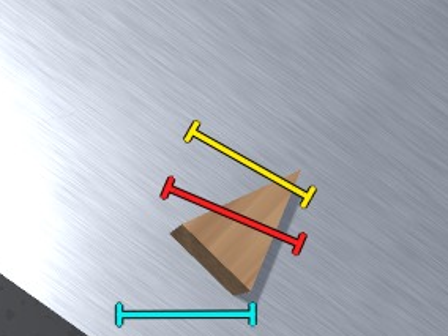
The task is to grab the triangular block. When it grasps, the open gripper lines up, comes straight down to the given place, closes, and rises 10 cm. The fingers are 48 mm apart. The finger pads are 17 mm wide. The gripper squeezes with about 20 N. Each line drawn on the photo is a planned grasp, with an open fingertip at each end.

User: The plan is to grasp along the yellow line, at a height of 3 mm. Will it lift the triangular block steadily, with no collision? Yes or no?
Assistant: Yes
